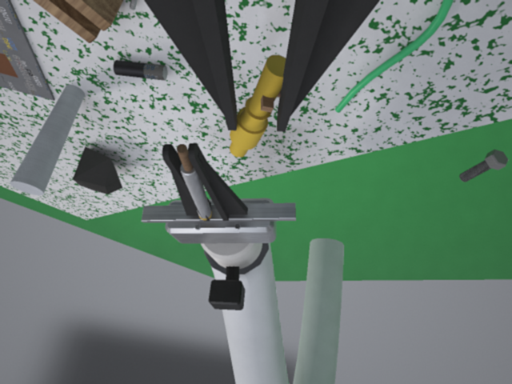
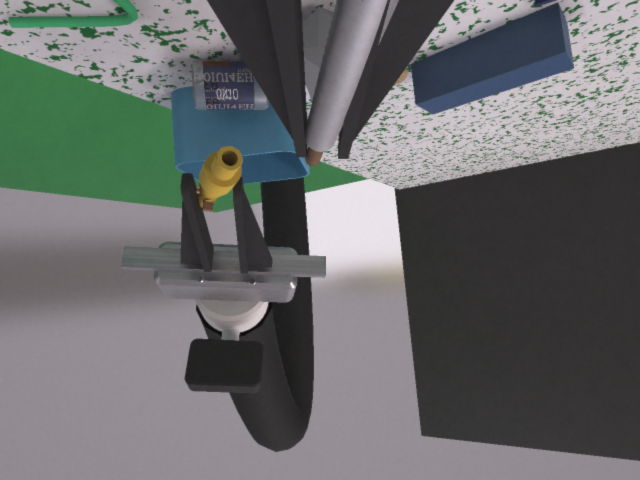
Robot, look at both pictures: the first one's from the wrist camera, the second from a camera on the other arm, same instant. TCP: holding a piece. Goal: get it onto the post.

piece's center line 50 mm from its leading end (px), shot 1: x=265, y=92
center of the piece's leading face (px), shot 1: x=238, y=149
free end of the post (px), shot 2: x=312, y=159
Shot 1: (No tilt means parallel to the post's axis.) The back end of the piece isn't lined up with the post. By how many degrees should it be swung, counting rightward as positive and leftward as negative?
-15°
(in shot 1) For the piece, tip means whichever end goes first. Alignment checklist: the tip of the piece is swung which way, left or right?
left
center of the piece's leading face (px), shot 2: x=229, y=158
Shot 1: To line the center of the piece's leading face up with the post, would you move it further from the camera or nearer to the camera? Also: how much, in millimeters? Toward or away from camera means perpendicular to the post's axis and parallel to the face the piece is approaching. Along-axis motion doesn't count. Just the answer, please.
further, 9.2 mm
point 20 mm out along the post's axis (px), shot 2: x=307, y=174
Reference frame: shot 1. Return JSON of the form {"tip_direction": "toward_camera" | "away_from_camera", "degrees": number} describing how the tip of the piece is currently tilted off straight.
{"tip_direction": "away_from_camera", "degrees": 5}
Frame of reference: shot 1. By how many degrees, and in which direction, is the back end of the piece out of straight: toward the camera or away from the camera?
5°, toward the camera
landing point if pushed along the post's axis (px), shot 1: x=238, y=151
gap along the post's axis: 2.3 mm
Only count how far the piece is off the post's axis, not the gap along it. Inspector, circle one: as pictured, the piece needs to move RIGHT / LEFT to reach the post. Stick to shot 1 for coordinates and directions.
Left
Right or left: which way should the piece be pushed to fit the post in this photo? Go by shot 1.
It should be pushed to the left.
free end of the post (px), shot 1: x=181, y=148
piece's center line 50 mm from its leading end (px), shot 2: x=209, y=190
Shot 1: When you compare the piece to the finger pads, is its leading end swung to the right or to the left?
left
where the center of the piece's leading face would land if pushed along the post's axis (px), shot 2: x=229, y=156
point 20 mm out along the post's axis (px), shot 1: x=174, y=127
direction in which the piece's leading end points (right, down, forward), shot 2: [0.38, -0.14, -0.91]
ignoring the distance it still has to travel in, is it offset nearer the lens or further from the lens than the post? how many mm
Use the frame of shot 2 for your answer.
nearer the lens, 1.2 mm
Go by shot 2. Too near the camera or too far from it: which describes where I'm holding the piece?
Too near the camera.
